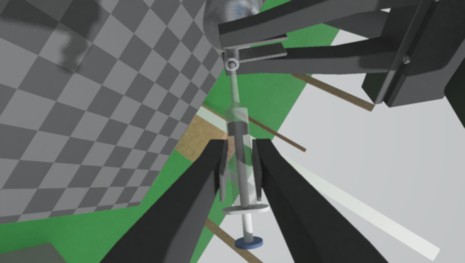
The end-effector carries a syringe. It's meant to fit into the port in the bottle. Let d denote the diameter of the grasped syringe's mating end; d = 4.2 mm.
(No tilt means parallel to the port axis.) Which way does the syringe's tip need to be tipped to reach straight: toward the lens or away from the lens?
Away from the lens, by 35°.
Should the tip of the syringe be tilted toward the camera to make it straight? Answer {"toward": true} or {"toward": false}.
{"toward": false}
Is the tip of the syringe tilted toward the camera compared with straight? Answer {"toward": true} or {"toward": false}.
{"toward": true}
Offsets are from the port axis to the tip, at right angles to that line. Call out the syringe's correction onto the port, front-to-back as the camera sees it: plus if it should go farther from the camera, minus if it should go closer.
+1.5 mm
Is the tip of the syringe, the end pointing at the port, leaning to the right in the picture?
No
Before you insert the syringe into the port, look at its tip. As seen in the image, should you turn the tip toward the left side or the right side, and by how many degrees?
The right side, 5 degrees
